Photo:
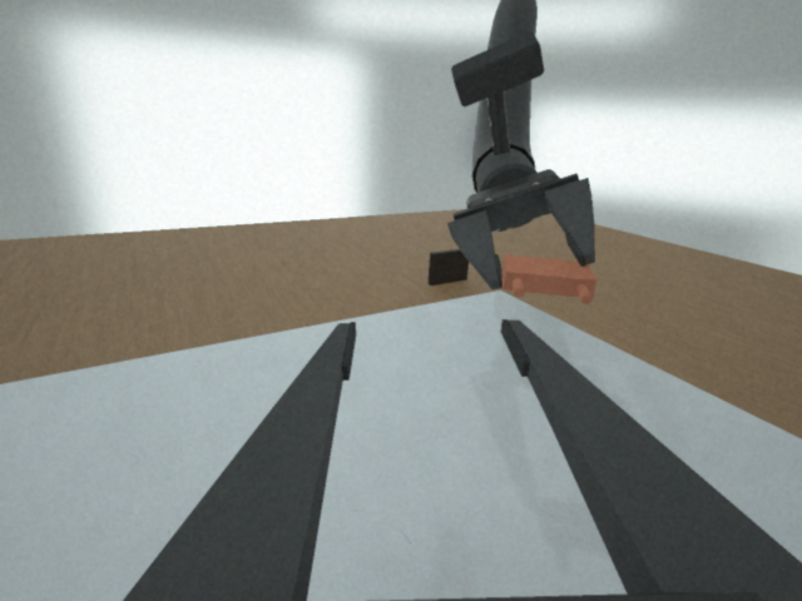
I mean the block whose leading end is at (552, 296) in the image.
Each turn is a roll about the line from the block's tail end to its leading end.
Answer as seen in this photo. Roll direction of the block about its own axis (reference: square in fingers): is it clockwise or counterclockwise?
Clockwise
